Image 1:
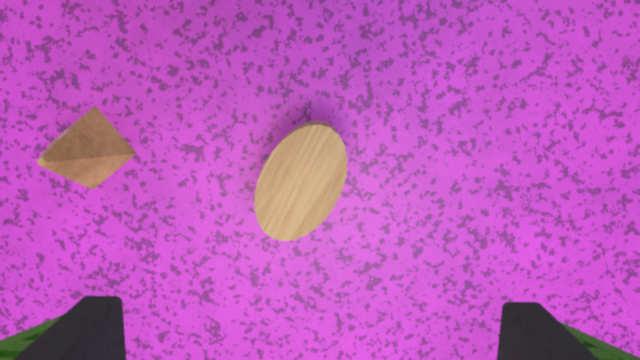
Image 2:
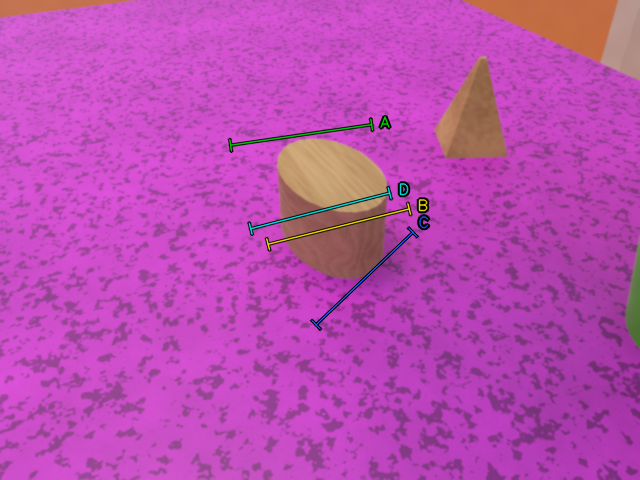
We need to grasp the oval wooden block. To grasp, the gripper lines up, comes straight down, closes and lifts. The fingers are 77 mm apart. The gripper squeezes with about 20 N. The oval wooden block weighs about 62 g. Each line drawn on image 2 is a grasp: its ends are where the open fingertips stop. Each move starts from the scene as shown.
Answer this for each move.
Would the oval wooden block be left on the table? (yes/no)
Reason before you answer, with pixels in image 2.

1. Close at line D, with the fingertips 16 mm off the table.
Open fingertips: (250, 228) and (389, 193)
Way in: clear.
The fingers overlap it by 23 mm from their tips.
Width at the pads: 46 mm
Once gripped, the pads press on it head-on.
Weight: about 62 g
Center of mass: (330, 205), 2 mm horizontally from the middle of where it's gripped
The pads can hold that.
Answer: no

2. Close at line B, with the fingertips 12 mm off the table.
Open fingertips: (268, 244) and (409, 208)
Way in: clear.
The fingers overlap it by 27 mm from their tips.
Width at the pads: 46 mm
Once gripped, the pads press on it head-on.
Weight: about 62 g
Center of mass: (330, 205), 9 mm horizontally from the middle of where it's gripped
The pads can hold that.
Answer: no
